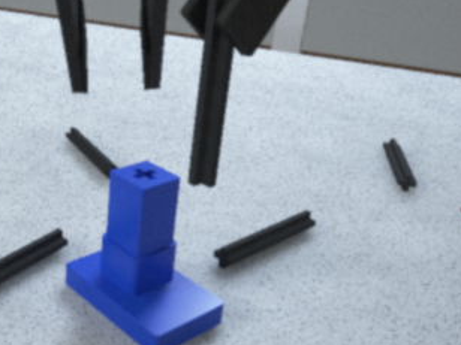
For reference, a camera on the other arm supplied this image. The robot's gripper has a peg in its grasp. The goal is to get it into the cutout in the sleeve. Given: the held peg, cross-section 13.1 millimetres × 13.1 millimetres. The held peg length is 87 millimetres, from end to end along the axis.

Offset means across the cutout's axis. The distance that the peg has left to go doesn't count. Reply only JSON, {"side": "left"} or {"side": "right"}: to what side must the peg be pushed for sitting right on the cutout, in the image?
{"side": "left"}

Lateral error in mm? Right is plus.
26.4 mm

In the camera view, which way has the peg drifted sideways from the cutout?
To the right

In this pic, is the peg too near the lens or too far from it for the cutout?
Too near

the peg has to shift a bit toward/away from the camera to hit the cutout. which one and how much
away, 34.8 mm

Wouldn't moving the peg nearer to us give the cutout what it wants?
No
